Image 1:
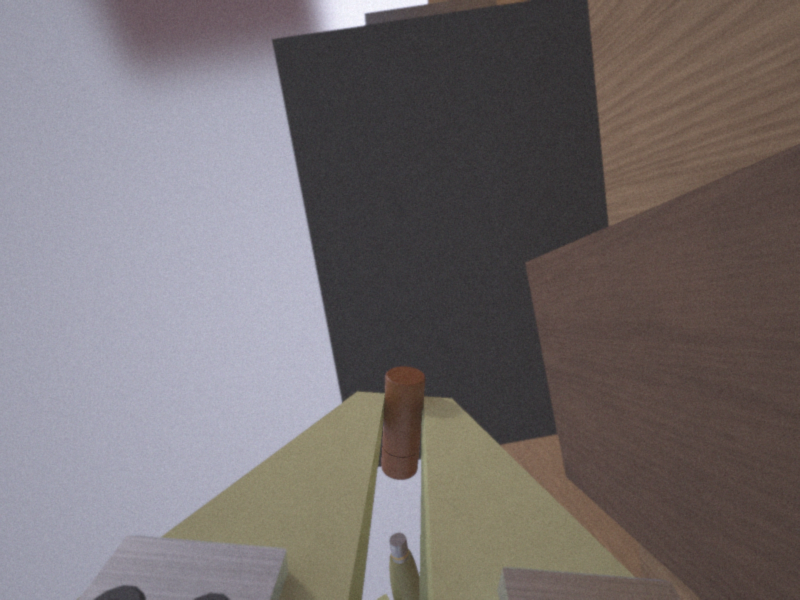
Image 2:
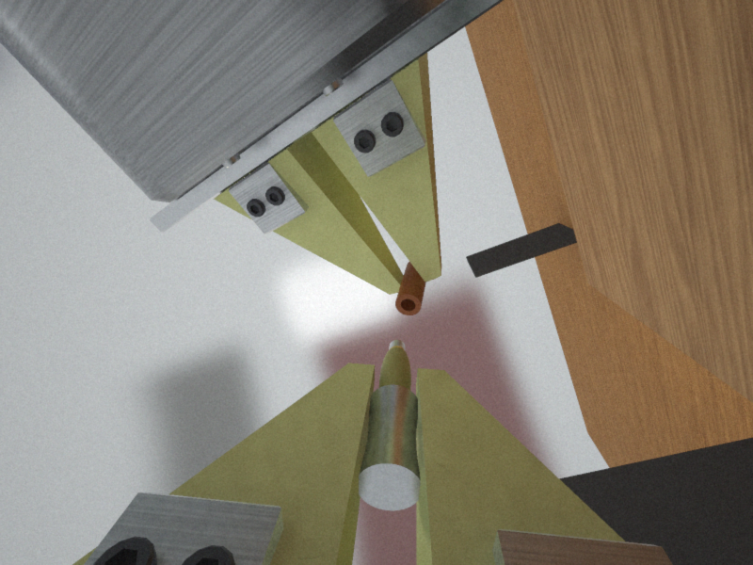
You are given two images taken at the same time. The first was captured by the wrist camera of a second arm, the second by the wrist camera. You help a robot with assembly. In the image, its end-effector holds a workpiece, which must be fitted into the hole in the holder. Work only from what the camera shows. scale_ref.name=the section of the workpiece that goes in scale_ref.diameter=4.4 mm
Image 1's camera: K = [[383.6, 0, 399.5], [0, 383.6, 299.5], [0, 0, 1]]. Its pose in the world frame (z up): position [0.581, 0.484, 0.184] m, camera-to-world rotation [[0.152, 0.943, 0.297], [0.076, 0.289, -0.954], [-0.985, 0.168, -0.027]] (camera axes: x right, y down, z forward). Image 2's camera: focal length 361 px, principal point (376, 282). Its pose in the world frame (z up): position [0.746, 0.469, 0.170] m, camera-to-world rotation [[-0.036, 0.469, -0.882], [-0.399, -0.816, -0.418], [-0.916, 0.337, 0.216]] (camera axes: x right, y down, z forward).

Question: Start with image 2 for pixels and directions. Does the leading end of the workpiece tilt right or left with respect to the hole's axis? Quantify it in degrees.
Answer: 6° left

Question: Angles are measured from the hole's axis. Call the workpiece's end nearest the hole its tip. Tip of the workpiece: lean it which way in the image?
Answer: Right

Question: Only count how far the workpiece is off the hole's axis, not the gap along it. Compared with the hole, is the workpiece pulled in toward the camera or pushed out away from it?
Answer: Pulled in

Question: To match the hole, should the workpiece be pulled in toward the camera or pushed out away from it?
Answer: Pushed out

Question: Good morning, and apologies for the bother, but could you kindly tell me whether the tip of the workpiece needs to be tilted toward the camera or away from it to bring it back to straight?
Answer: Toward
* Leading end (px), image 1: (397, 539)
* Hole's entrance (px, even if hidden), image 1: (399, 466)
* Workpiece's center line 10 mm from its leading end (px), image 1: (403, 572)
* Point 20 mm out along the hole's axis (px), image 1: (395, 532)
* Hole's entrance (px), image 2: (408, 305)
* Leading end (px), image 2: (397, 346)
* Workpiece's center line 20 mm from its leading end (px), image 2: (394, 394)
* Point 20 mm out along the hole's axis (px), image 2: (397, 346)
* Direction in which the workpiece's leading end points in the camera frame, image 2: [0.09, -0.38, 0.92]
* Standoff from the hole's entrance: 21.1 mm
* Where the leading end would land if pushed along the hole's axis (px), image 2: (408, 302)
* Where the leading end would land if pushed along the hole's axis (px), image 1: (402, 469)

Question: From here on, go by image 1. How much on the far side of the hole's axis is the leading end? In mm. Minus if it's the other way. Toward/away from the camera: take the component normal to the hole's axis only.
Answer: -0.9
